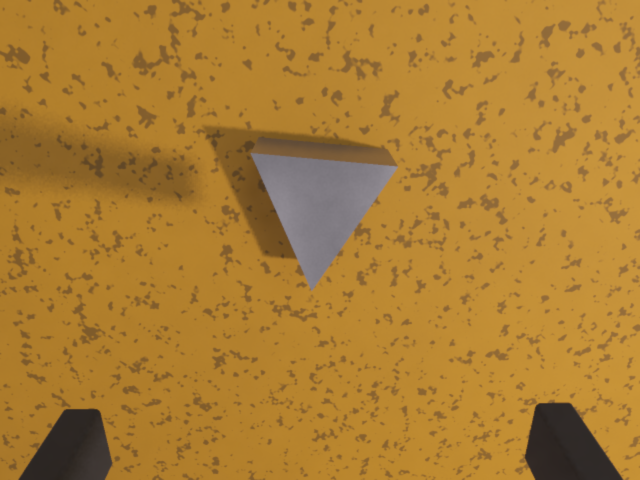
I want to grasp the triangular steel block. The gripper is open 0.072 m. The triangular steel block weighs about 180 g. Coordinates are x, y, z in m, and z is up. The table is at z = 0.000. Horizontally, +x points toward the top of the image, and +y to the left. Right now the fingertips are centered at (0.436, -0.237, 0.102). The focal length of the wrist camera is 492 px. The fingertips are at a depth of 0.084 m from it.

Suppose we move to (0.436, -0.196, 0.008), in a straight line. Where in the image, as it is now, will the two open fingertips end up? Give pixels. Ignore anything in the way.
(95, 230) and (303, 228)

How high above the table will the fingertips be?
0.008 m

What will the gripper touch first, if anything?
The triangular steel block

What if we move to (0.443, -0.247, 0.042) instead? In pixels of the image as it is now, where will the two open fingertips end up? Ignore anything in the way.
(226, 251) and (484, 248)

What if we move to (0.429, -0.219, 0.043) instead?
(129, 296) and (381, 293)
